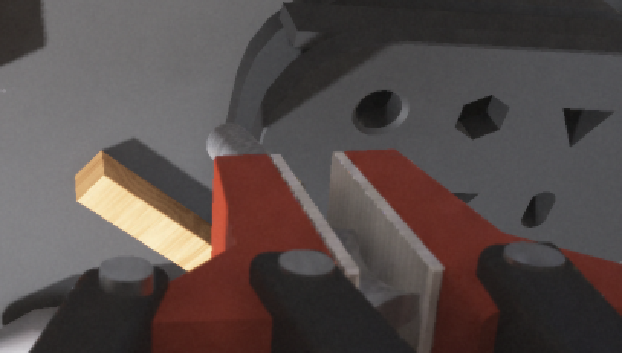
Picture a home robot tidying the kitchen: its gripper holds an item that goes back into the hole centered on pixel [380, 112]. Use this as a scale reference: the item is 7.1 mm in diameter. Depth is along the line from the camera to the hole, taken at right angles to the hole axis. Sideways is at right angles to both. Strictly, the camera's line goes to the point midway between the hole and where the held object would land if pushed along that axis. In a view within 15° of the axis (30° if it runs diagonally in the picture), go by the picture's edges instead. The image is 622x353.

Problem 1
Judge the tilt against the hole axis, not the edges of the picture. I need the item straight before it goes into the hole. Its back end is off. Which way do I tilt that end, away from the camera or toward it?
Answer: Away from the camera.

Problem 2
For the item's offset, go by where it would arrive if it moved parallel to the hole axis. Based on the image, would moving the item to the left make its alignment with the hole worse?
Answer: Yes

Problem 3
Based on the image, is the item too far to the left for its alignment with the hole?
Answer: Yes

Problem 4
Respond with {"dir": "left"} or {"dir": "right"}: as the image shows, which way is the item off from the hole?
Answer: {"dir": "left"}

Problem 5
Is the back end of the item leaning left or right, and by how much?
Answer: Right, 11°

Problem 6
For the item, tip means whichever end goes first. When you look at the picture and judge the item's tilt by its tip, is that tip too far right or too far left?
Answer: The tip is too far left.
